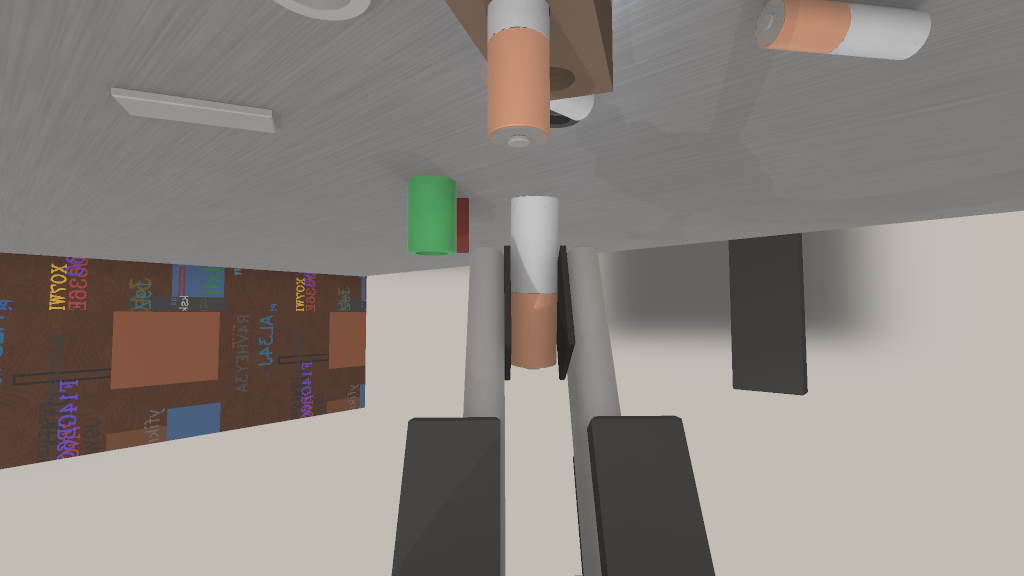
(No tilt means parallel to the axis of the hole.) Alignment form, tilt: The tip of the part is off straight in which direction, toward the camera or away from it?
The tip is off straight by 6° toward the camera.
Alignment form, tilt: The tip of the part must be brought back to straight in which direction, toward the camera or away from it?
The tip must be brought back 6° away from the camera.
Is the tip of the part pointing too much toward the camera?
Yes
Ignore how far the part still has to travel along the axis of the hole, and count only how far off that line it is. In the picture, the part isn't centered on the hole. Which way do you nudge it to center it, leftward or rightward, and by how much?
Rightward, 4.8 mm
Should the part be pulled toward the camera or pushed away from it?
pulled
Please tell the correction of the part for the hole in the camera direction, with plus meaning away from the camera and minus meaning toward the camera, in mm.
-2.2 mm
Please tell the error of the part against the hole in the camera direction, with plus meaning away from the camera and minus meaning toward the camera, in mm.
+2.2 mm
